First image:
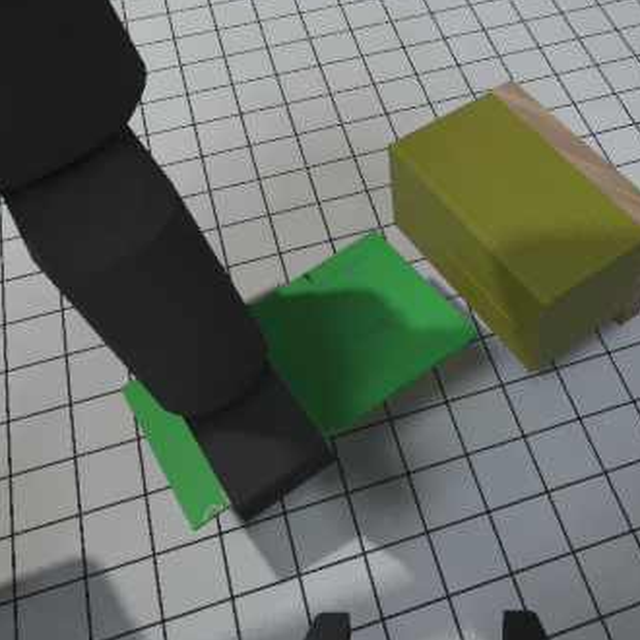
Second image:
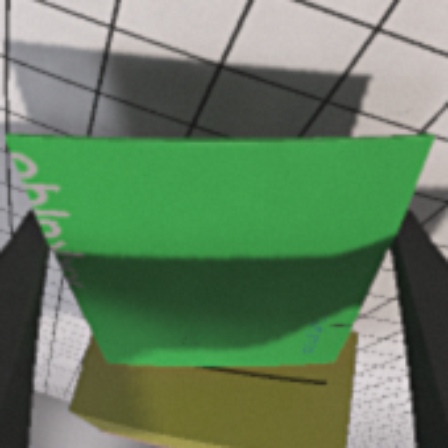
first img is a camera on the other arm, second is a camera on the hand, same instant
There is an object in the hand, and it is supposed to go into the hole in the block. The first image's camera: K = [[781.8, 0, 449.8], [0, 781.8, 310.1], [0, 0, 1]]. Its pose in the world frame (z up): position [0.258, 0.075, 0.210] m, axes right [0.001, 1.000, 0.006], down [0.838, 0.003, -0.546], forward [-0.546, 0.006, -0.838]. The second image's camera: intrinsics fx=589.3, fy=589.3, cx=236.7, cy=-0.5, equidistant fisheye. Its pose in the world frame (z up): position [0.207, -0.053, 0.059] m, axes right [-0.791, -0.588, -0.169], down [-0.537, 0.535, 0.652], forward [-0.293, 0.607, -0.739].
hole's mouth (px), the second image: (220, 369)

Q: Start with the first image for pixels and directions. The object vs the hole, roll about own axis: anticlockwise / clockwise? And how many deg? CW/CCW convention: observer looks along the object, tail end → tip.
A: 11° anticlockwise

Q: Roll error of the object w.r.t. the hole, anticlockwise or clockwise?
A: anticlockwise

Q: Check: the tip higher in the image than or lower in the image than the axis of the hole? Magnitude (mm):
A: 1.4 mm higher
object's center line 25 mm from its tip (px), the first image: (350, 325)
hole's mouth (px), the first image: (457, 263)
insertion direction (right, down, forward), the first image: [0.80, -0.50, 0.33]
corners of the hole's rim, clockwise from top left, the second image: (122, 347), (322, 380), (322, 384), (121, 351)
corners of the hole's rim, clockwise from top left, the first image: (406, 207), (514, 322), (514, 325), (406, 209)
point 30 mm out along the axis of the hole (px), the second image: (216, 339)
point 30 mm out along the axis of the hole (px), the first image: (372, 314)
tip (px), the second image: (221, 365)

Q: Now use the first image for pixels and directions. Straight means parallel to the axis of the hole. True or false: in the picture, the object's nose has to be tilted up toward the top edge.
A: False

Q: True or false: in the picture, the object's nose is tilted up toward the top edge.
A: True

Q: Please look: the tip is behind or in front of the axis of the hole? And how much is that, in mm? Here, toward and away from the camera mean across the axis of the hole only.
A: 1.0 mm in front
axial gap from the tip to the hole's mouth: 11.7 mm

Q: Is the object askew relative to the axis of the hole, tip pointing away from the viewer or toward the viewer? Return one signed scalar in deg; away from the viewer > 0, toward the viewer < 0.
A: -5

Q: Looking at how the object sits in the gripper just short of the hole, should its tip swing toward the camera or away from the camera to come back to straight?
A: Its tip should swing 5° away from the camera.
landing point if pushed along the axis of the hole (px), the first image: (456, 258)
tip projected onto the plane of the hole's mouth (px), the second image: (222, 375)
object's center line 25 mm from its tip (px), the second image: (220, 328)
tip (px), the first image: (423, 277)
